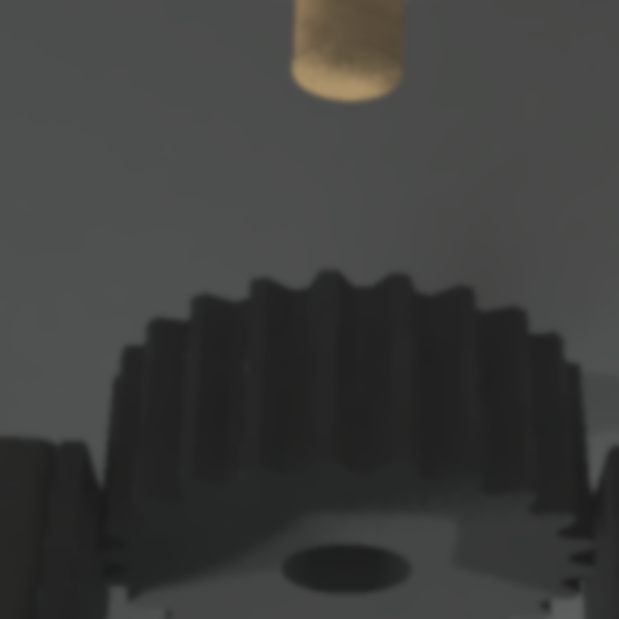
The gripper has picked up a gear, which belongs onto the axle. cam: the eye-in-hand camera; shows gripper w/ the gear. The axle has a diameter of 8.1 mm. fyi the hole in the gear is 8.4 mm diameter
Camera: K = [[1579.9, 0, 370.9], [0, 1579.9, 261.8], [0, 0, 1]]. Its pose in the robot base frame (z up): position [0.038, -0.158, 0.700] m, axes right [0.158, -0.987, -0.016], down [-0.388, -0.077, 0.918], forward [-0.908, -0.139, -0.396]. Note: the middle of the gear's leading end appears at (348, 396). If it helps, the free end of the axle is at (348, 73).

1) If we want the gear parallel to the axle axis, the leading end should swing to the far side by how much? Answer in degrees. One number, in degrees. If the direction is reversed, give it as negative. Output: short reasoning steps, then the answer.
If it were straight, the gear would be seen about 72° from end-on
It's seen about 62° from end-on
Its tail end leans 72 - 62 = 10° to the near side, so its leading end points to the far side
Final answer: -10
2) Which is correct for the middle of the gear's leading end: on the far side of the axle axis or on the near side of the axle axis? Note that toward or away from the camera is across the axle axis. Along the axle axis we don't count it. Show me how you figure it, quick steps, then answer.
Leading end at (348, 396), axle at (348, 73)
Gap along the axis ≈ 24.9 mm
Pushed straight on, it lands at (355, 78)
Its miss has a component of 5.5 px to the far side
Scale that way ≈ 6.79 px/mm
Offset = 5.5 / 6.79 = 0.8 mm
Final answer: far side
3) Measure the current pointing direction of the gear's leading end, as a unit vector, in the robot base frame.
[-0.17, -0.01, -0.98]
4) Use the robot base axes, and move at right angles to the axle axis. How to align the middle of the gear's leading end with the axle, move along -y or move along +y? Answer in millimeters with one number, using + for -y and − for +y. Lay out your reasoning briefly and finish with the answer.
Move right ≈ -0.6 mm, along [0.14, -0.99, 0.00]
Move to the far side ≈ -0.8 mm, along [-0.99, -0.14, 0.00]
y: -0.6 × -0.99 + -0.8 × -0.14 = 0.7 mm
Final answer: -0.7
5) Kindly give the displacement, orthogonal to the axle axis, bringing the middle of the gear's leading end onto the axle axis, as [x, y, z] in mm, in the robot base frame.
[0.7, 0.7, 0.0]
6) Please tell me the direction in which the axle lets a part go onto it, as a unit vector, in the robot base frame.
[0.00, 0.00, -1.00]
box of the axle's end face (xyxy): [293, 44, 402, 99]
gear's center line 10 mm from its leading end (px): (347, 533)
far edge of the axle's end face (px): (347, 99)
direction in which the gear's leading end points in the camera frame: [0.00, -0.84, 0.55]
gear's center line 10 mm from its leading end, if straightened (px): (345, 541)
